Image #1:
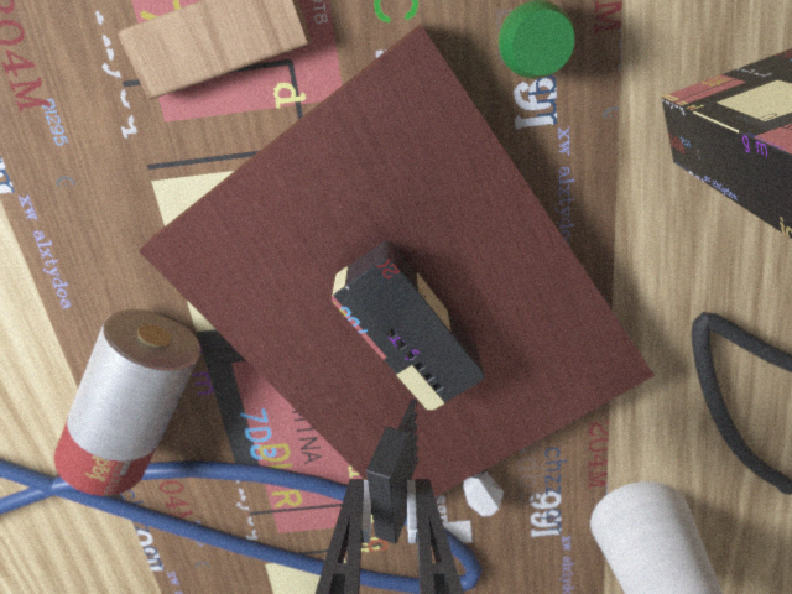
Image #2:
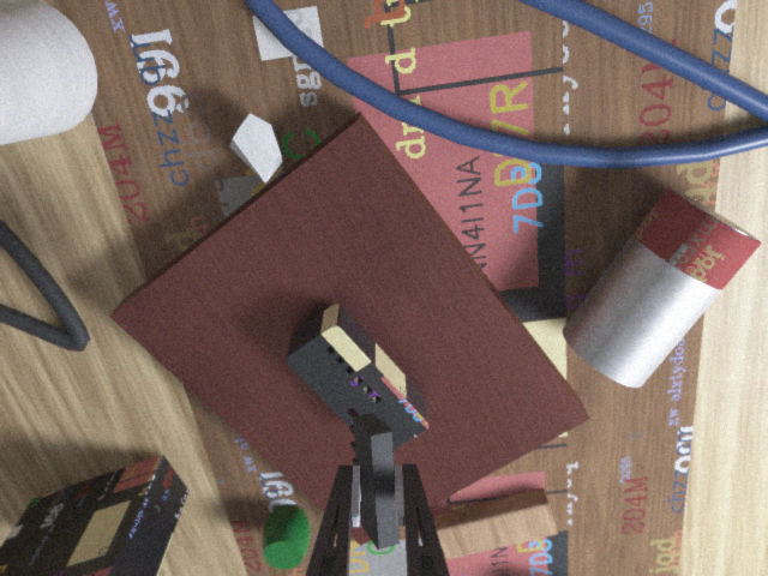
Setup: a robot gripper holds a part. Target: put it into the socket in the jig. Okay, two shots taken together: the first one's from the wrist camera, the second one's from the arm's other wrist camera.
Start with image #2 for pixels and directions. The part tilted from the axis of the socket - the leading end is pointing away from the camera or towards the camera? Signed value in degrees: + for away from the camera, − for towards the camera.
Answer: 18
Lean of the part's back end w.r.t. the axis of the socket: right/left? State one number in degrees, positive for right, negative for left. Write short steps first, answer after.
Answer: Leading end at (353, 452)
20 mm back along its center line: (378, 482)
If it were straight, that would be at (351, 504)
The difference has a component of 25.6 px right
At about 3.83 px/mm, that's 25.6 / 3.83 = 6.7 mm
Its back end leans asin(6.7 / 20) = 20° that way, so its leading end points left
So: 20
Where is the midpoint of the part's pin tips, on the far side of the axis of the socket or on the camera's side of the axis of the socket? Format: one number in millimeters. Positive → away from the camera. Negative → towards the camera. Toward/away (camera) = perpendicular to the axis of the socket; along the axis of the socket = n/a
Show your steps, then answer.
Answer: Image #2: leading end at (353, 452), socket at (353, 375)
Image #1: leading end at (415, 430), socket at (415, 361)
Let g be the gap along the axis, d the offset away from image #2's camera, and s the offset to the right in image #2
s ≈ 1.4 mm
In image #2 it looks 21.9 mm out along the axis: 0.57 g + 0.82 d = 21.9
In image #1 it looks 18.8 mm out along the axis: 0.53 g - 0.84 d - 0.13 s = 18.8
Solving: g = 37.2 mm, d = 0.9 mm
So: 0.9
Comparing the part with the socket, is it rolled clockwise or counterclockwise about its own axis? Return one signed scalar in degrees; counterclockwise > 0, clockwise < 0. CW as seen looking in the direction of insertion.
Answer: -37
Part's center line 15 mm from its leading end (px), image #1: (396, 476)
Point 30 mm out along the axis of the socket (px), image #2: (350, 432)
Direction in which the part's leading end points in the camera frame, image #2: [-0.35, -0.15, 0.92]
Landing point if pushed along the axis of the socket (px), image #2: (357, 378)
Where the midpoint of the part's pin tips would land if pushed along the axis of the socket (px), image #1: (411, 358)
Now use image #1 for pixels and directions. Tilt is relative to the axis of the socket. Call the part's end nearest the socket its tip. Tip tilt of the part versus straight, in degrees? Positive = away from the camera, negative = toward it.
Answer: -15°
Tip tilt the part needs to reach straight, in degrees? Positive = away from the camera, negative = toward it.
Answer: +15°
